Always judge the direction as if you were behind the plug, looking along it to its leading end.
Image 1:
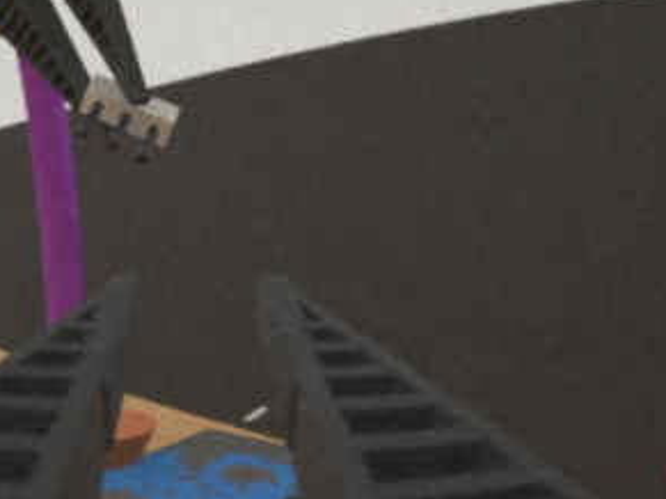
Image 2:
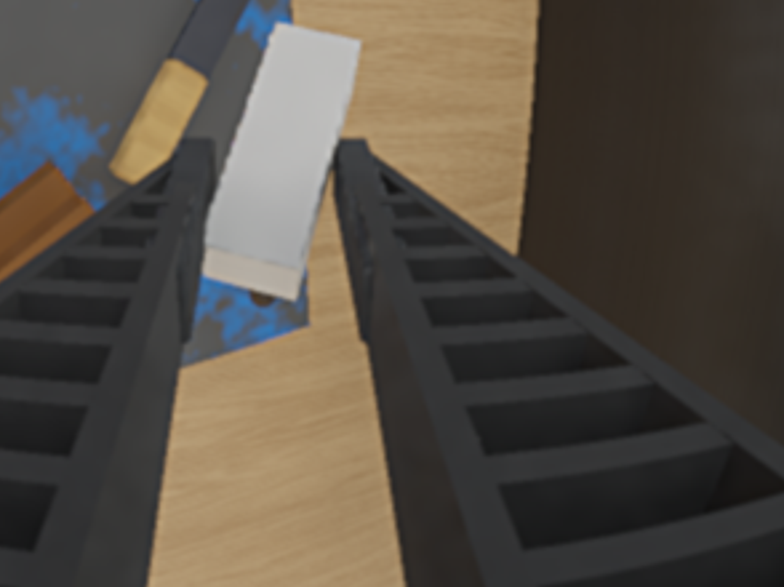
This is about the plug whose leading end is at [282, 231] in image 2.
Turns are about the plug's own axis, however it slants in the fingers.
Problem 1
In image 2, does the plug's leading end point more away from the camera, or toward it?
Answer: away
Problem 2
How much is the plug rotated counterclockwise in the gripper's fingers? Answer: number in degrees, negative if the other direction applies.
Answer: -15
